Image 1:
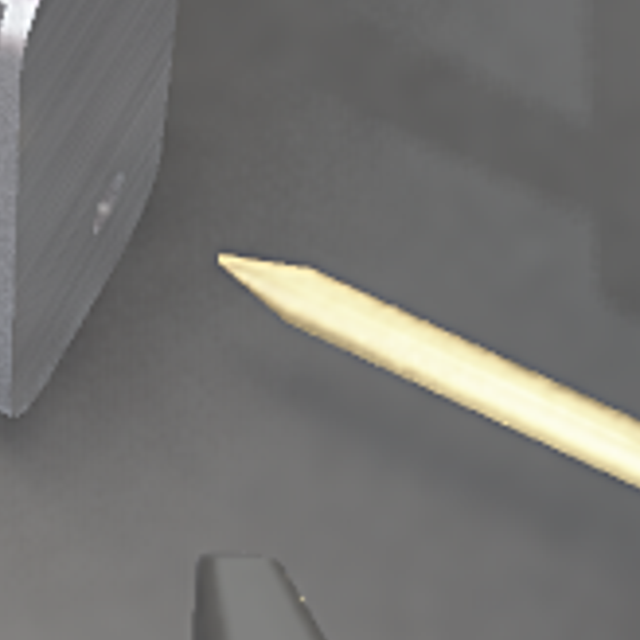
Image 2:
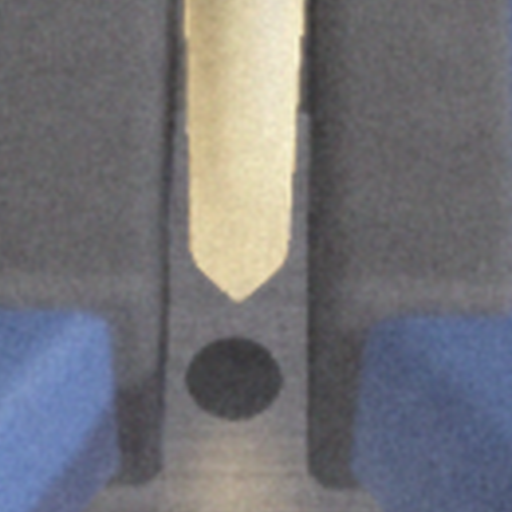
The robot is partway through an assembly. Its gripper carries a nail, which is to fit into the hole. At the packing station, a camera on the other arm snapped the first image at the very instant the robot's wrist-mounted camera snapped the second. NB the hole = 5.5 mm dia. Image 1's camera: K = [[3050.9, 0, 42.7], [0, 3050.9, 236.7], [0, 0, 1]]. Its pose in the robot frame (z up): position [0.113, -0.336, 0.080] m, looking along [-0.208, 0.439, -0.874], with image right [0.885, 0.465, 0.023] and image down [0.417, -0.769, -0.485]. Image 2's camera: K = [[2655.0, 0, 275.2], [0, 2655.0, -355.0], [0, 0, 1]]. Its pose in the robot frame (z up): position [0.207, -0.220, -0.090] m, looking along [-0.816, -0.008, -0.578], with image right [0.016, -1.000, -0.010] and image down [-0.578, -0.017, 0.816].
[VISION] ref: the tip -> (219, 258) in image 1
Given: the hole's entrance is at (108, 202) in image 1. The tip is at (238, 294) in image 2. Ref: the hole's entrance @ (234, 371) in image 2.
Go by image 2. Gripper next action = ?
It's lined up and straight, so slide it straight in.
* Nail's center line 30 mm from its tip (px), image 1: (550, 412)
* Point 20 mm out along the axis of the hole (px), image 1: (323, 302)
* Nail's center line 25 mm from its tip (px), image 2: (242, 84)
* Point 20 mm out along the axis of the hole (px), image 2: (235, 227)
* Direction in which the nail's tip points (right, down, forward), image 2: [-0.02, 0.57, 0.82]
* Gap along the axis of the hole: 10.6 mm
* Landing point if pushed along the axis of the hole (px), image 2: (237, 367)
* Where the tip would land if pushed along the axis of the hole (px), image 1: (106, 205)
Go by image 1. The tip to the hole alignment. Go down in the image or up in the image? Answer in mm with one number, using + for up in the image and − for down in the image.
0.3
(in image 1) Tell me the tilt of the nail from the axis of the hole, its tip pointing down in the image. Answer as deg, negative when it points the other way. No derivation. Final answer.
0
